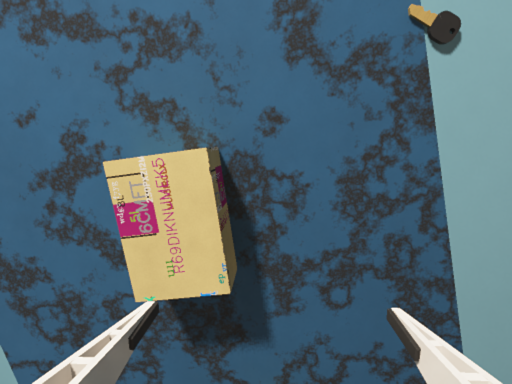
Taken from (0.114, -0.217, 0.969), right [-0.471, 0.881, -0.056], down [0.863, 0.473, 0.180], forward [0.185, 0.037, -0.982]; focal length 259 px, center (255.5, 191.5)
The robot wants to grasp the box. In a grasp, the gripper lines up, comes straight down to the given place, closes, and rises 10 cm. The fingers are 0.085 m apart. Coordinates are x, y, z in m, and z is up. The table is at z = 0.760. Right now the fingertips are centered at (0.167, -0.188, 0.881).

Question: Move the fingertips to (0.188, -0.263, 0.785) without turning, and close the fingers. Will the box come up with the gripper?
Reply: Yes

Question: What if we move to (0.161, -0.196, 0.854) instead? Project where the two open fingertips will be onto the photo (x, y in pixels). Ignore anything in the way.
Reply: (174, 253) and (354, 256)

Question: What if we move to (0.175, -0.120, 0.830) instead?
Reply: (293, 316) and (441, 320)

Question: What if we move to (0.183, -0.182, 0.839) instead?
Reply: (190, 286) and (345, 290)

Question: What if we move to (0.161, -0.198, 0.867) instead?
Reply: (159, 264) and (359, 268)

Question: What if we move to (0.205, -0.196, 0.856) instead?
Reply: (137, 326) and (307, 332)

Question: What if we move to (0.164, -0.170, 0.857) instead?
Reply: (217, 285) and (401, 290)
